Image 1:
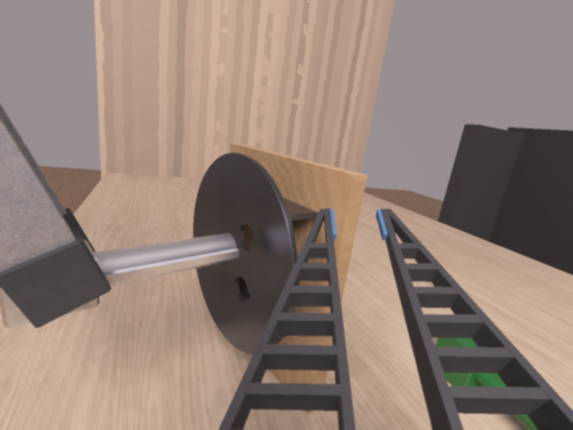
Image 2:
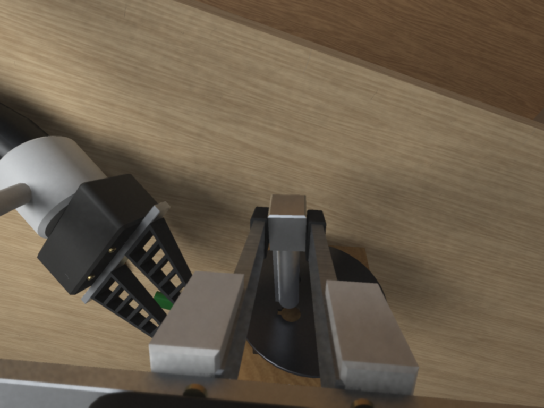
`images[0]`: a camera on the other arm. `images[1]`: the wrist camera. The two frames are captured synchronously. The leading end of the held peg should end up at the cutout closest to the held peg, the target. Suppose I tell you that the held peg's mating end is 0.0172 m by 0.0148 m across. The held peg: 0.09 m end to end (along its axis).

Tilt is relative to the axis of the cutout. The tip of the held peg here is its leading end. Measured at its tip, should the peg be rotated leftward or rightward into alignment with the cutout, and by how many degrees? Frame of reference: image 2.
Leftward, 3°
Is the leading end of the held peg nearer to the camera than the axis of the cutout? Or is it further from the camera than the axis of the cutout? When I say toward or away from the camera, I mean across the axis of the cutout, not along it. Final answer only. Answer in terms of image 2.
Further
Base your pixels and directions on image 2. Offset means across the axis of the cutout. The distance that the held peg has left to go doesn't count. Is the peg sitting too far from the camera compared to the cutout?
Yes
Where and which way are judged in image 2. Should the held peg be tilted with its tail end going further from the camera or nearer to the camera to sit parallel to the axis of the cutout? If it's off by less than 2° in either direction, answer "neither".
neither
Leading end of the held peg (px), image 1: [229, 247]
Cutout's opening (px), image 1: [246, 237]
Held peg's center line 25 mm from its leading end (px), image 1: [183, 255]
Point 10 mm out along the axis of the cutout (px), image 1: [230, 239]
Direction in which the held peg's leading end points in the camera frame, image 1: [0.74, -0.10, 0.66]
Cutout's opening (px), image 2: [290, 312]
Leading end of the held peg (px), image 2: [288, 299]
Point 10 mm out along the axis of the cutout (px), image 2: [291, 305]
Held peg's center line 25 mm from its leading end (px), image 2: [288, 278]
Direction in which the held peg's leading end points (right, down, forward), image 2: [0.04, 0.79, 0.61]
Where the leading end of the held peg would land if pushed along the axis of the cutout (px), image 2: [288, 308]
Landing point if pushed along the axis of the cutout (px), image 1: [247, 244]
